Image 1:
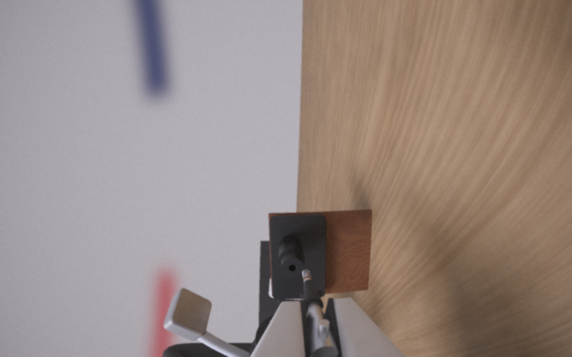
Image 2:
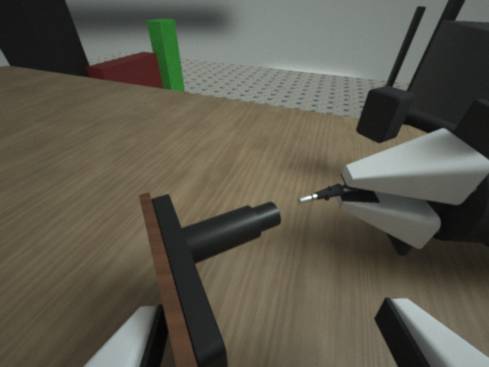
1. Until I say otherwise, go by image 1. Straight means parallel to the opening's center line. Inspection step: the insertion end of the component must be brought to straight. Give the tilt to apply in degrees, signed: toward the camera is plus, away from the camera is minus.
-4°
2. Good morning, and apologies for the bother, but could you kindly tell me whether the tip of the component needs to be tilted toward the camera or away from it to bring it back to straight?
Away
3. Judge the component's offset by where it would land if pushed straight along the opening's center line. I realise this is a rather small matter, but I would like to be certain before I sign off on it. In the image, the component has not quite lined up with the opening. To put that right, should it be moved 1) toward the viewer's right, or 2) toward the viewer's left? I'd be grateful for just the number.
2
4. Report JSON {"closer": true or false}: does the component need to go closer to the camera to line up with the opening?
{"closer": false}
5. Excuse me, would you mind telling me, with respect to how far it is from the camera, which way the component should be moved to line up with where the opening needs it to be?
Farther from the camera
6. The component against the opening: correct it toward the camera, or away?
away
